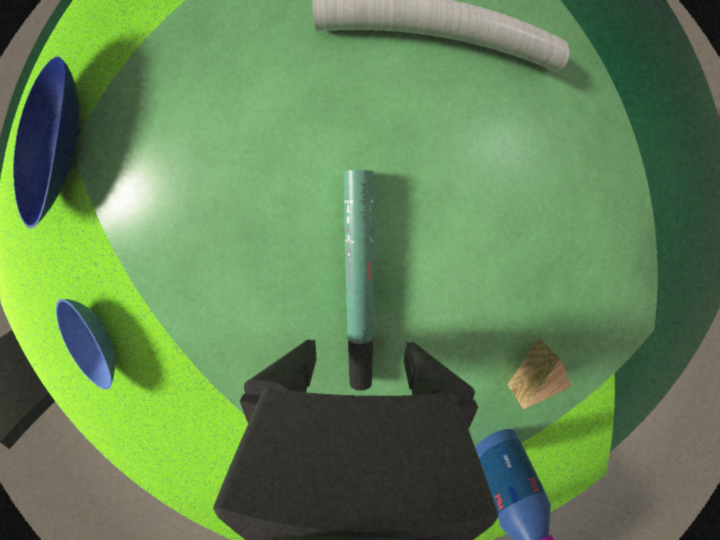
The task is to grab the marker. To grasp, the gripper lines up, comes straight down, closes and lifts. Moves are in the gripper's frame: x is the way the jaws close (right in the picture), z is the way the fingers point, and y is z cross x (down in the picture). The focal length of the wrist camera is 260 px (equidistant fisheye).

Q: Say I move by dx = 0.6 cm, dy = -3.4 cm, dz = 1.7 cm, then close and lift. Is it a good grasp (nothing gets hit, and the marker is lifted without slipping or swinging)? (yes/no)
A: yes

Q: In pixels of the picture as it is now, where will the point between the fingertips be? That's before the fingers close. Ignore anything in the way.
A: (372, 287)

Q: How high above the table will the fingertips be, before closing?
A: 0.5 cm
